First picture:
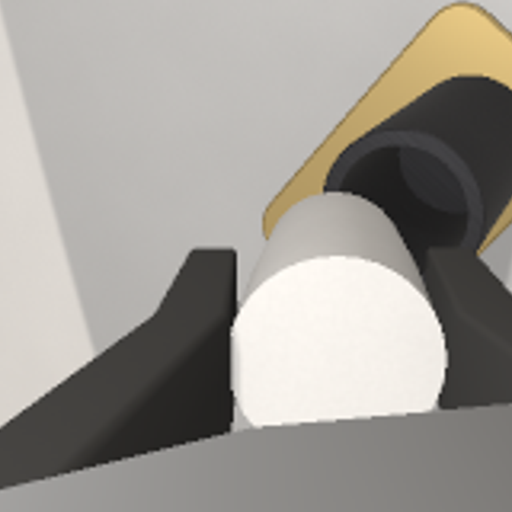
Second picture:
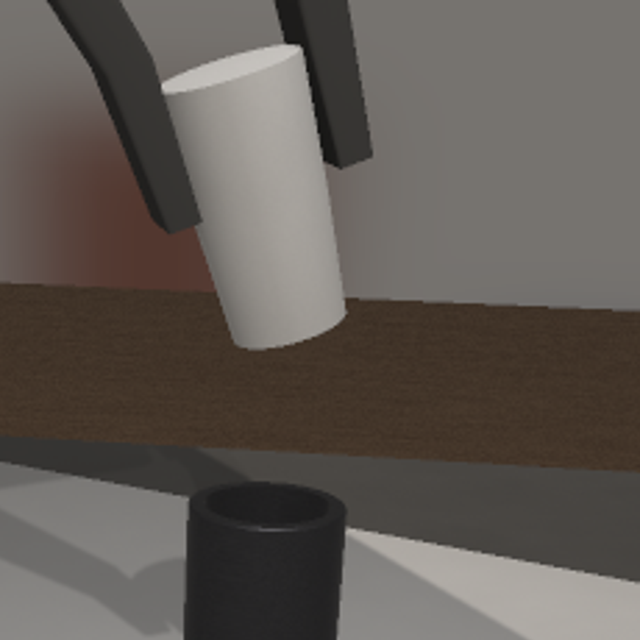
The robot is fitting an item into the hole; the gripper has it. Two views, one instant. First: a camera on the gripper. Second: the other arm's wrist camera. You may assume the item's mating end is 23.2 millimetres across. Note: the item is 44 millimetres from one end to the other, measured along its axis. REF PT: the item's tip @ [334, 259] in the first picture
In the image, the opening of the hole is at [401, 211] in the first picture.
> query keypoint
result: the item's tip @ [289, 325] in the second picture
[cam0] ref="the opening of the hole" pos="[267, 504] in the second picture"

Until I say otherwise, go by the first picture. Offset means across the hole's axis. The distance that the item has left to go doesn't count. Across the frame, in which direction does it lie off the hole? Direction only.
left
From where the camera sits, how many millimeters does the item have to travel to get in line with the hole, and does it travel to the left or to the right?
1.8 mm, to the right
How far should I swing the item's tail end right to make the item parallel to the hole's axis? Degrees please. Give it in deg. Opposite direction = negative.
-18
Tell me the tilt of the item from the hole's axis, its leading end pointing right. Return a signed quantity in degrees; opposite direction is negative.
-18
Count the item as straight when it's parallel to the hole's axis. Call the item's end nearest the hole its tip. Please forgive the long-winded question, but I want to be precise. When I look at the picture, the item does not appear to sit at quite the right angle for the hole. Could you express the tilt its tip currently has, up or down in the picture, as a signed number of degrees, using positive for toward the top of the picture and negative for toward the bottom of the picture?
-3°
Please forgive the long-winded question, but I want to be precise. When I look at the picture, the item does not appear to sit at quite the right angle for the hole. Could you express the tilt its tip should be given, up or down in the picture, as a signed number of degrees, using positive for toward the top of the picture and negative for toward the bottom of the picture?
+3°
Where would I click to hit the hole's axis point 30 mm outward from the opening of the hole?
[352, 262]
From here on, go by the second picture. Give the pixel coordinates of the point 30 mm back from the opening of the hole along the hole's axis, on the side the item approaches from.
[276, 342]
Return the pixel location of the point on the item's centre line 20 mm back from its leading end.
[262, 214]
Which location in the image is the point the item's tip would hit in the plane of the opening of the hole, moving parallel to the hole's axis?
[278, 505]
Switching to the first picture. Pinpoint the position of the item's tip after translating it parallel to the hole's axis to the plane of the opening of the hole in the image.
[391, 203]
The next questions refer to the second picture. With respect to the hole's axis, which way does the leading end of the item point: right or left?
right
